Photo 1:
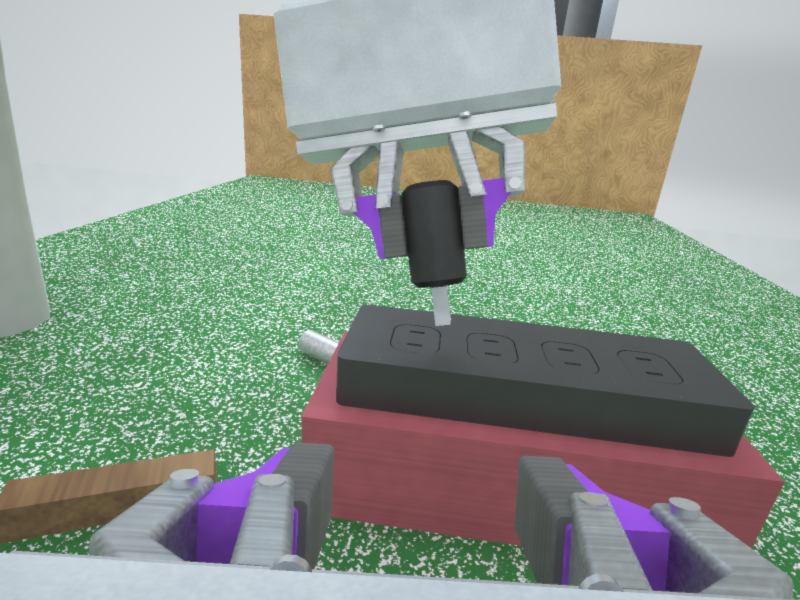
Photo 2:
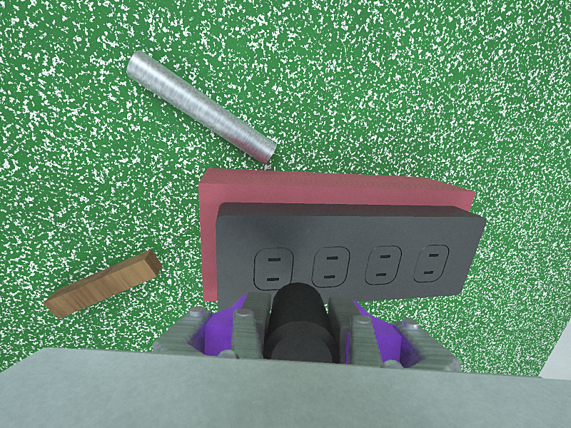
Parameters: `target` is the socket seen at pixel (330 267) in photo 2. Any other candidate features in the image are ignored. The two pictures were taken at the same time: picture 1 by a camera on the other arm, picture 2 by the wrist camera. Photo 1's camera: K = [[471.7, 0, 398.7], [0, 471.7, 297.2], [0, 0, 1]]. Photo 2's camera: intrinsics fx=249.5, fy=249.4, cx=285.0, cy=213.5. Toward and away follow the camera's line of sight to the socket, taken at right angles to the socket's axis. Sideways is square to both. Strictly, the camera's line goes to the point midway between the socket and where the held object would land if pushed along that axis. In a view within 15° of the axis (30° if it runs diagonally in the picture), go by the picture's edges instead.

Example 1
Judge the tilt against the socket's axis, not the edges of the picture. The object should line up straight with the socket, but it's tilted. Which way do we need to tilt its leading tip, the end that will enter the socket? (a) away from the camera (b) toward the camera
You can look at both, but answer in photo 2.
b
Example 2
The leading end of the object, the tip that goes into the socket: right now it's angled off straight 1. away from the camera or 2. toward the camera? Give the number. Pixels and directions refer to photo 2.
1
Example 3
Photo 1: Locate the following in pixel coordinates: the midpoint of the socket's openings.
(491, 347)
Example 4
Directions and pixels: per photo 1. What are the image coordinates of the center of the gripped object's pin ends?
(443, 323)
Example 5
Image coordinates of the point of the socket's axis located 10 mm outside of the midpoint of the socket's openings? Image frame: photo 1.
(495, 327)
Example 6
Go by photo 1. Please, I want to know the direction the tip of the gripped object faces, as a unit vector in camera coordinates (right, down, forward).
[0.11, 0.99, 0.07]
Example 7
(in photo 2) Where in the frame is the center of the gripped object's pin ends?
(296, 292)
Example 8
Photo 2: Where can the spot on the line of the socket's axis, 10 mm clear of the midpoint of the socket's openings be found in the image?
(337, 277)
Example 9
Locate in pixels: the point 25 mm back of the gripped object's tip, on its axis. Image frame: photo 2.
(298, 313)
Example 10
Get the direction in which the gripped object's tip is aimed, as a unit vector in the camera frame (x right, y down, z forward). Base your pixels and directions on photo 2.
[0.02, -0.05, 1.00]
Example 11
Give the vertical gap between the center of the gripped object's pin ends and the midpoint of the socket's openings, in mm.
12.0 mm
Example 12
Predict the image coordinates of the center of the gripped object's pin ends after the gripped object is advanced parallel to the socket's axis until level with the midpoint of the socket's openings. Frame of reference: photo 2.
(292, 279)
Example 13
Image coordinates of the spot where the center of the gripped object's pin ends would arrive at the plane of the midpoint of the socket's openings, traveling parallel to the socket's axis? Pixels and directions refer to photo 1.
(440, 348)
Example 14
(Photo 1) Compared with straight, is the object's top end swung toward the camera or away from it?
The top end is swung away from the camera.
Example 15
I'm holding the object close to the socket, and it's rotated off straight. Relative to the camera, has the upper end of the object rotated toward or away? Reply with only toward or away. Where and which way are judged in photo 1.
away
